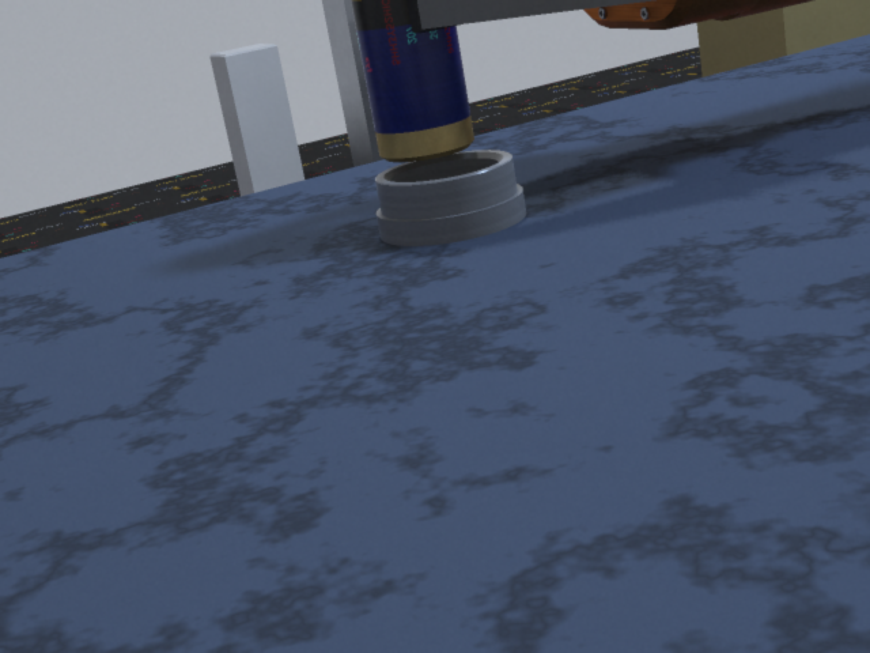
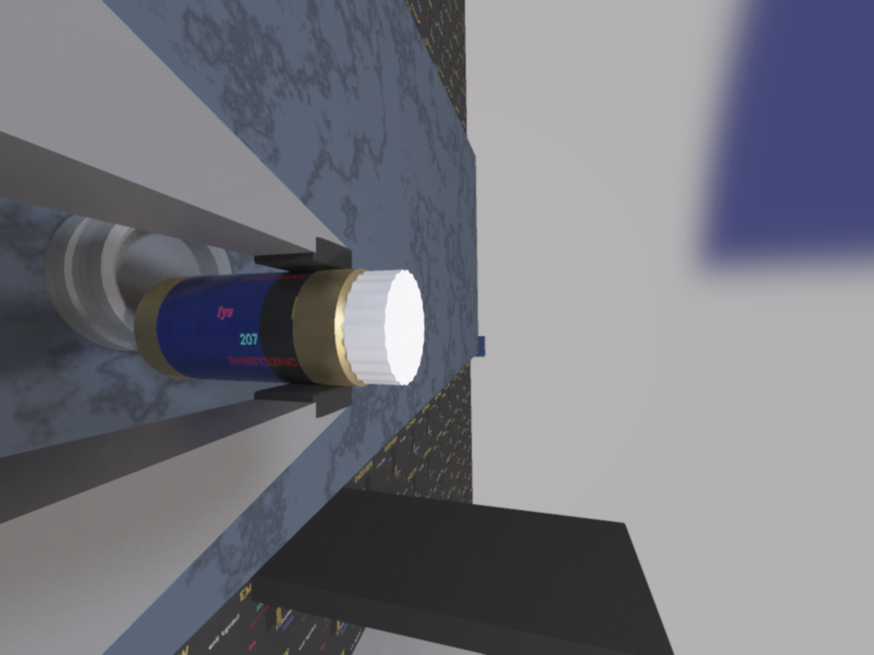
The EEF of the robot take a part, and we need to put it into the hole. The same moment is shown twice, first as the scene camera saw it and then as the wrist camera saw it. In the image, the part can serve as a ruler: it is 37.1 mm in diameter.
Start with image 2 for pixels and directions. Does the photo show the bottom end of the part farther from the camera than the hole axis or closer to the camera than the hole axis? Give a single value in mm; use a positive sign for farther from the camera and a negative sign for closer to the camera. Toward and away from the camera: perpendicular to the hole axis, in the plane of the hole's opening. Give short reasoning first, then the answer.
Image 2: leading end at (182, 327), hole at (179, 277)
Image 1: leading end at (427, 151), hole at (443, 166)
Let g be the gap along the axis, d the offset away from image 2's camera, and s the offset downward in image 2
s ≈ 18.5 mm
In image 2 it looks -1.5 mm out along the axis: 0.65 g + 0.76 d - 0.06 s = -1.5
In image 1 it looks 6.6 mm out along the axis: 0.98 g - 0.08 d + 0.17 s = 6.6
Solving: g = 3.3 mm, d = -3.3 mm
So: -3.3
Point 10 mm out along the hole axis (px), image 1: (438, 140)
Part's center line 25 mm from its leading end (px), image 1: (416, 87)
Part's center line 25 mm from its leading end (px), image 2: (238, 327)
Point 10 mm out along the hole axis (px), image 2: (200, 276)
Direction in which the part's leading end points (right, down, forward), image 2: [-0.97, 0.00, 0.26]
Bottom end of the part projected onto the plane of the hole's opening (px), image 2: (175, 327)
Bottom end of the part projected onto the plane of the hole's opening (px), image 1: (429, 160)
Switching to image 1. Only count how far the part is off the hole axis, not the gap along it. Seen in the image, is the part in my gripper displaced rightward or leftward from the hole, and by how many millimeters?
Leftward, 4.9 mm
